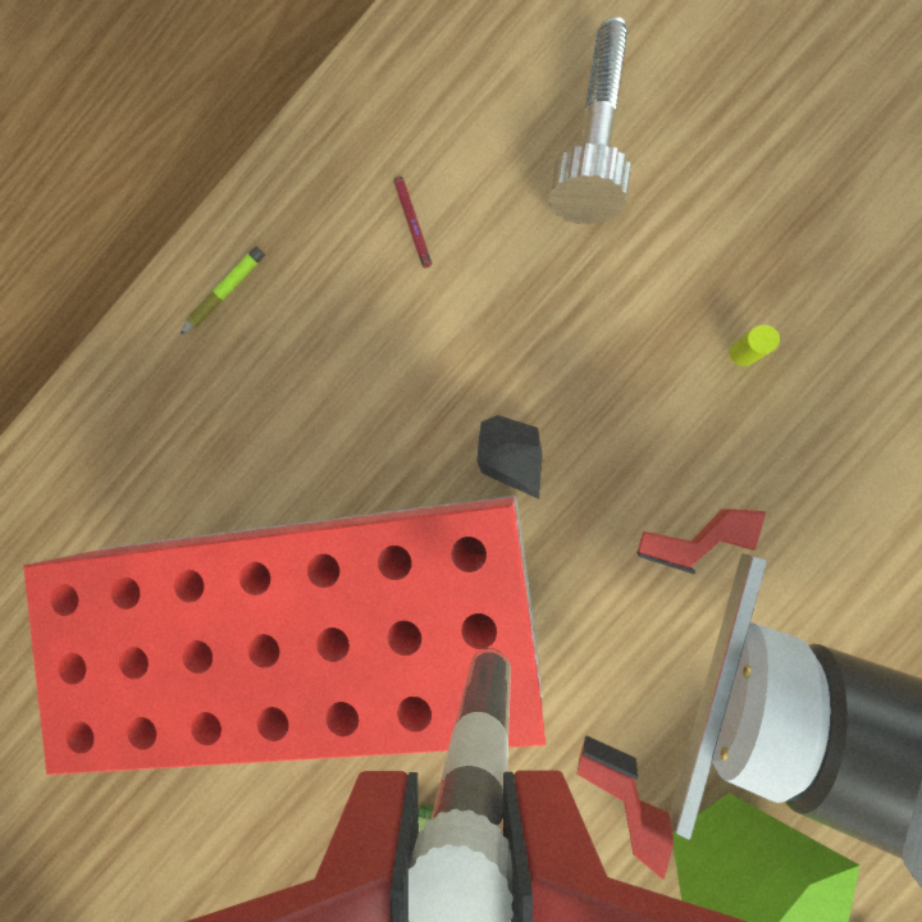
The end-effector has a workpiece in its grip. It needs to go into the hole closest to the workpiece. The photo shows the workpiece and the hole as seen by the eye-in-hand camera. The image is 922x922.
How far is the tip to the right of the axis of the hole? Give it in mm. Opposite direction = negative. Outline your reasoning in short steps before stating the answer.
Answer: Tip at (490, 667), hole at (479, 631)
Gap along the axis ≈ 31.9 mm
Pushed straight in, it lands at (495, 632)
Its miss has a component of 16.0 px to the right
Scale that way ≈ 2.5 px/mm
Offset = 16.0 / 2.5 = 6.4 mm
Answer: +6.4
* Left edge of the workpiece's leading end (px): (472, 663)
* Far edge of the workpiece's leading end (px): (486, 685)
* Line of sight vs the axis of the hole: 20°
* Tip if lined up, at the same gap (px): (471, 665)
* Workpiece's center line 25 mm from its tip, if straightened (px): (484, 706)
